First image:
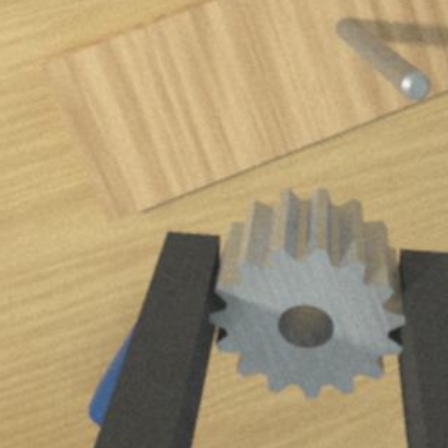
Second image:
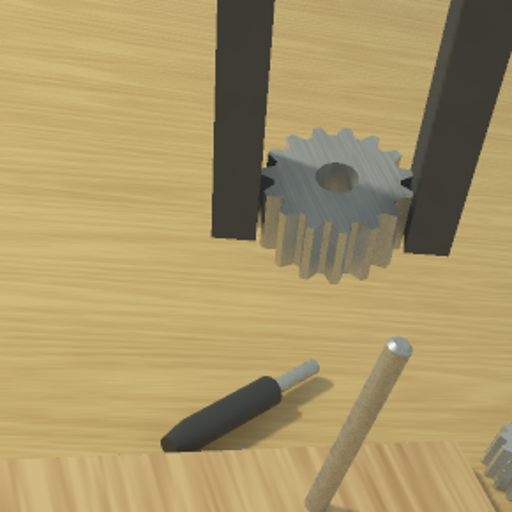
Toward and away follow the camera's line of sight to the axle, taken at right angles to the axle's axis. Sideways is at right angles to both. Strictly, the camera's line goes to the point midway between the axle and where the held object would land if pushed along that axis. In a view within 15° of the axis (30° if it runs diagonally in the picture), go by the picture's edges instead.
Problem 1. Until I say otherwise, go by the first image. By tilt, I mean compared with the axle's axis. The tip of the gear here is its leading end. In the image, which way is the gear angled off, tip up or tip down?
Tip up

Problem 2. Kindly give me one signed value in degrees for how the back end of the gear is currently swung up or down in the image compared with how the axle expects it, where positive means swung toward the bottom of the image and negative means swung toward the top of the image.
+11°

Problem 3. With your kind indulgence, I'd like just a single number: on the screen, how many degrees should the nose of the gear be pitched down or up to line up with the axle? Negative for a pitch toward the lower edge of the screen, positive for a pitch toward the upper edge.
-11°

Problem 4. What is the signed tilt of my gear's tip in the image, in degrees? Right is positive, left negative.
13°

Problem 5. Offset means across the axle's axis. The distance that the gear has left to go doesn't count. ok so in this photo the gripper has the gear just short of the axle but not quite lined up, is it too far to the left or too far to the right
too far to the left

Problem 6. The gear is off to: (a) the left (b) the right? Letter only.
a

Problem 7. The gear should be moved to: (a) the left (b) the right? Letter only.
b

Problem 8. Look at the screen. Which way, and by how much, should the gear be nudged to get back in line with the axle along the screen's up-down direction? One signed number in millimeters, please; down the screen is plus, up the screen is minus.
-13.0 mm

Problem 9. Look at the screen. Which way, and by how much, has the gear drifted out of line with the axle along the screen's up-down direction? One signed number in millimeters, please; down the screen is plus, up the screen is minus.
+13.0 mm

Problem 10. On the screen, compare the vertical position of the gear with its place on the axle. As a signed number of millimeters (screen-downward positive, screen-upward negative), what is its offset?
+13.0 mm
